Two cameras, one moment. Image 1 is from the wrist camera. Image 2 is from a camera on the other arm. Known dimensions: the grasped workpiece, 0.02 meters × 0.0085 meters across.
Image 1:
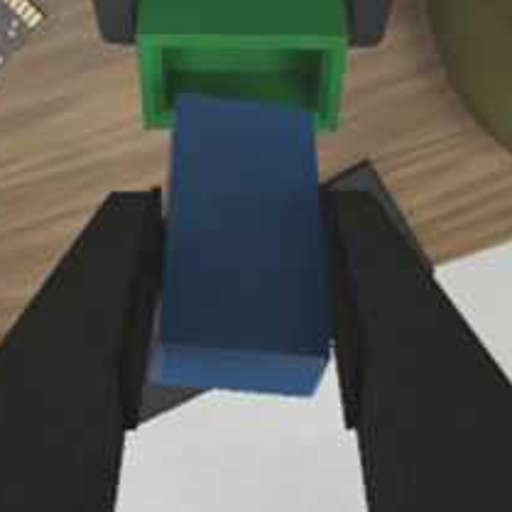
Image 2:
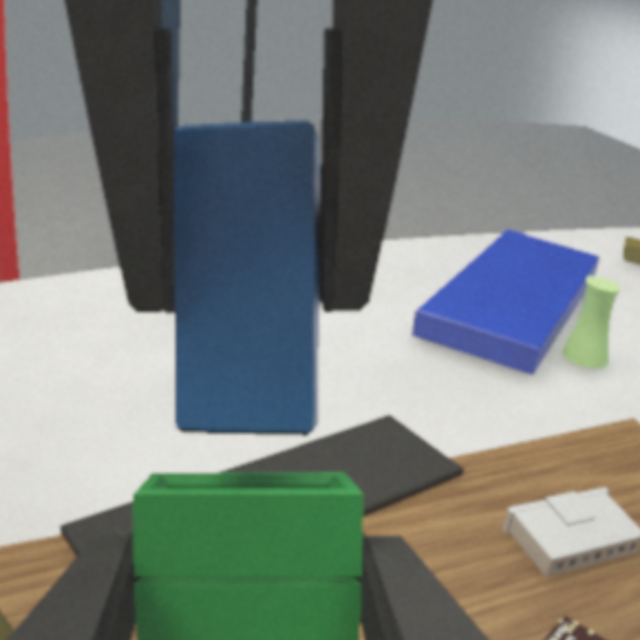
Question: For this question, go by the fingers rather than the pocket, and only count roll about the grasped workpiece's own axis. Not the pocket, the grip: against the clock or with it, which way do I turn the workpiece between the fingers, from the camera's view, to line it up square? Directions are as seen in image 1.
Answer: against

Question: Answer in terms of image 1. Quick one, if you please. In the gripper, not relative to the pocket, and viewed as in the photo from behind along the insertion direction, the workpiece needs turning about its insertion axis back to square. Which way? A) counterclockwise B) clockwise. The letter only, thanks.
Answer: A

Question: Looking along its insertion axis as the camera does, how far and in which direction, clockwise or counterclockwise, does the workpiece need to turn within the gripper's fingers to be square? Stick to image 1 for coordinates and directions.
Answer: It needs to turn 10.4° counterclockwise in the fingers.

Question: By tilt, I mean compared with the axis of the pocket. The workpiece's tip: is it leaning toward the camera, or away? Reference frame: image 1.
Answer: away

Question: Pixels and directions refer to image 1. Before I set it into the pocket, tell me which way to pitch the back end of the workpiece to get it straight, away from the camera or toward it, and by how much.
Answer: Away from the camera by 3.0°

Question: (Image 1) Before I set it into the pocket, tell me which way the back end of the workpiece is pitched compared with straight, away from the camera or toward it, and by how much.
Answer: Toward the camera by 3.0°

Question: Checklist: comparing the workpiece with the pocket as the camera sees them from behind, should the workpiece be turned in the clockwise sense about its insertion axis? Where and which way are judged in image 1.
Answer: No
